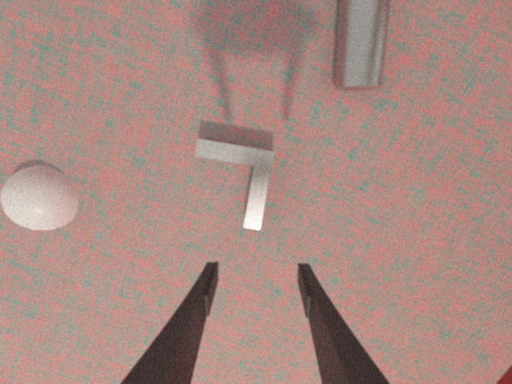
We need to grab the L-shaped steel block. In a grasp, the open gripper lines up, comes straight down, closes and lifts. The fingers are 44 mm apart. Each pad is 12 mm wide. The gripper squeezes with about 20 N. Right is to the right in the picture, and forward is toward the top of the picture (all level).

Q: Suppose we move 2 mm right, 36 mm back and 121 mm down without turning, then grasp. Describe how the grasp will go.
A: The fingers miss it, and close on air.
